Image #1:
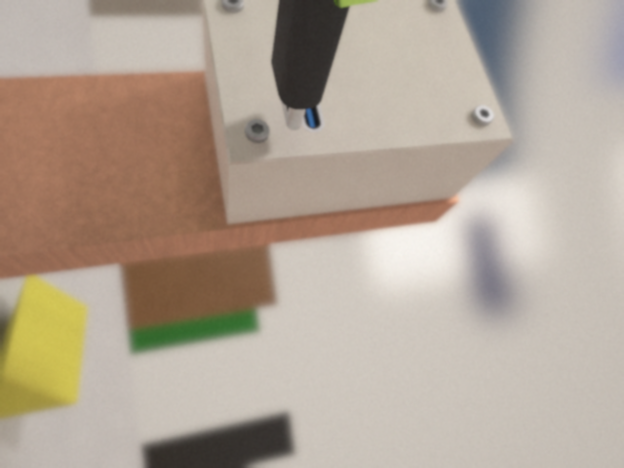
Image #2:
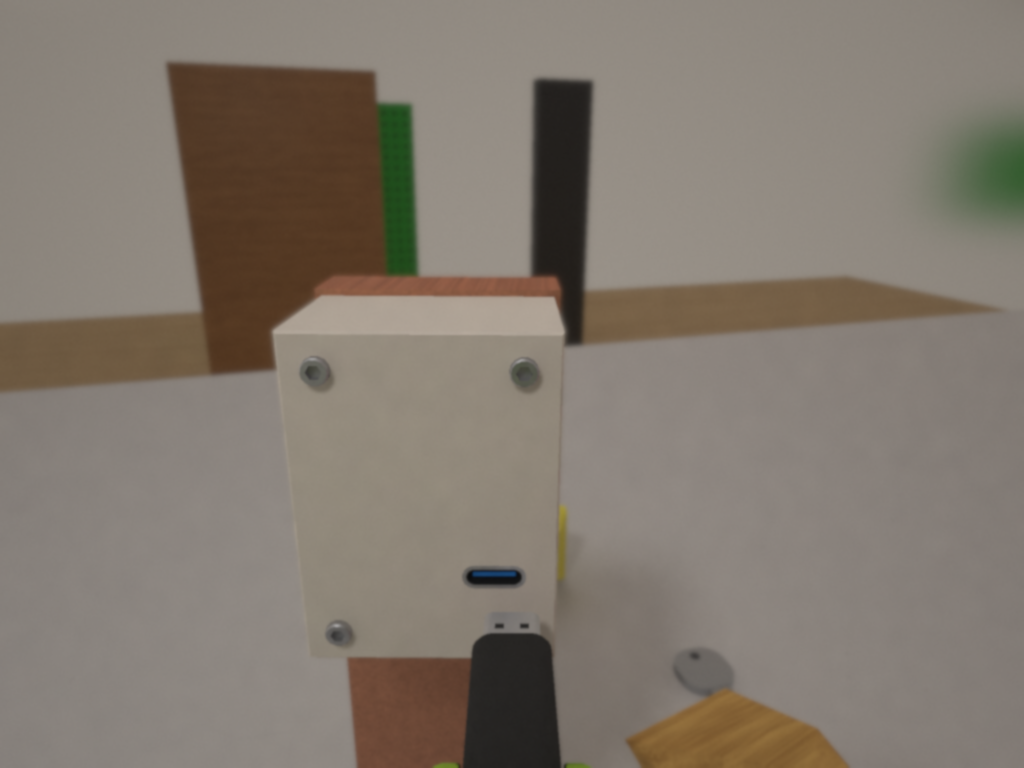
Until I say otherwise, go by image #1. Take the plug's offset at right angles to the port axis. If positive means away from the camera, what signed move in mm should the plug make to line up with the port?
+4.3 mm

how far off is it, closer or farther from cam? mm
closer, 4.3 mm

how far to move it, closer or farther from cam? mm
farther, 4.3 mm

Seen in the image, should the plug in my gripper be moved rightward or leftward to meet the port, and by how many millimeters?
Rightward, 3.2 mm

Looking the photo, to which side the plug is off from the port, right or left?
Left

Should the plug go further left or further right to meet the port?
right
